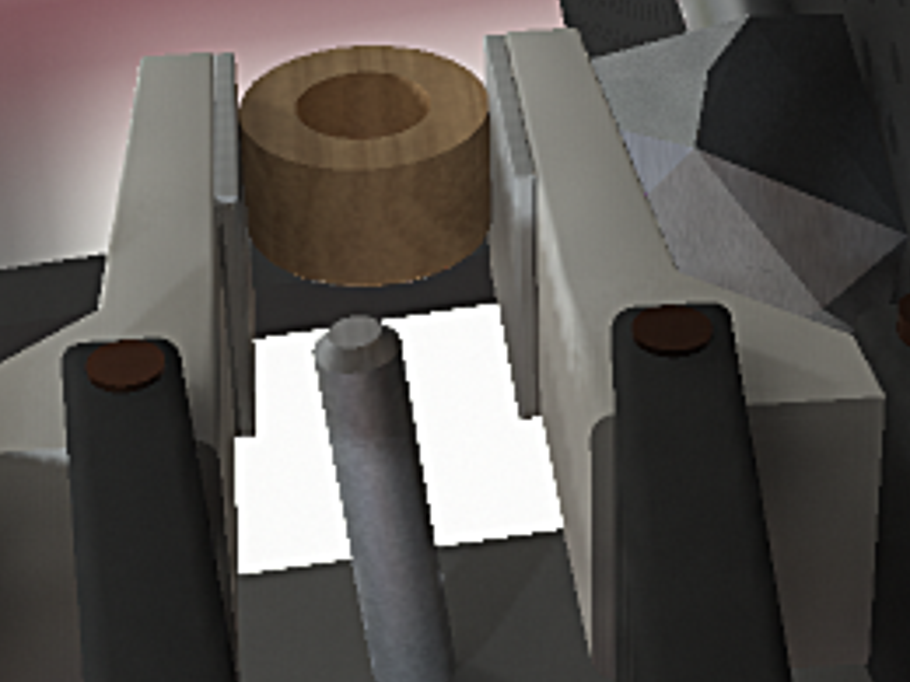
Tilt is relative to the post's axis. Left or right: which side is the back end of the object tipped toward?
Right
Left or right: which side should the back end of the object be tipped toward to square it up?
Left
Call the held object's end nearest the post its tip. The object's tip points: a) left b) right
a
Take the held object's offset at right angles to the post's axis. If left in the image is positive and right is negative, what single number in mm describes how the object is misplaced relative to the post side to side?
-3 mm
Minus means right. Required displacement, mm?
3 mm
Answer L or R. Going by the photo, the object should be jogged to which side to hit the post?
L
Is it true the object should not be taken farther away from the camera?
No
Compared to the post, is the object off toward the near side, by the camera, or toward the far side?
Toward the near side, 1 mm.
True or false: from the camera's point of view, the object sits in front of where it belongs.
True
